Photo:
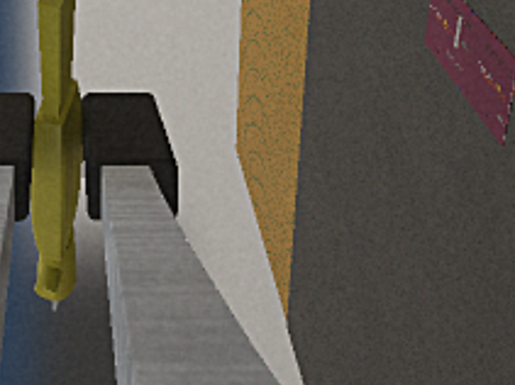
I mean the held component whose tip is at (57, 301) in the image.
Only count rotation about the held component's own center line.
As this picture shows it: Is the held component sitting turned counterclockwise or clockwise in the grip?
clockwise

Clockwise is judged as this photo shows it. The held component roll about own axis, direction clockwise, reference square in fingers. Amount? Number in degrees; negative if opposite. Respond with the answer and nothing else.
+18

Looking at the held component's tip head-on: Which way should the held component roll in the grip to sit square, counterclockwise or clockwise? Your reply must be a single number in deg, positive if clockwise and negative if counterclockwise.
+18
